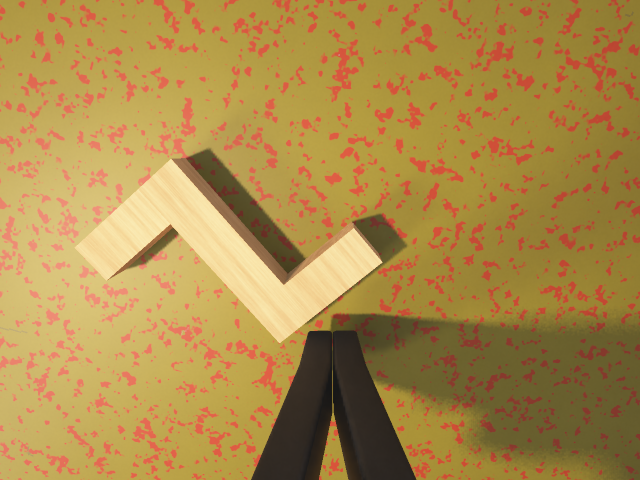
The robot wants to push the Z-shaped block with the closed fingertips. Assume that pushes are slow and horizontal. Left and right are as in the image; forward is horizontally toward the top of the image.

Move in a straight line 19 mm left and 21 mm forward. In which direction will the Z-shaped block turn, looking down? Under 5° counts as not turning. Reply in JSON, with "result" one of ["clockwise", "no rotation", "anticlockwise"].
{"result": "no rotation"}

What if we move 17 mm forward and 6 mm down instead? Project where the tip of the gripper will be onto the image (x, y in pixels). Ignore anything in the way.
(332, 305)
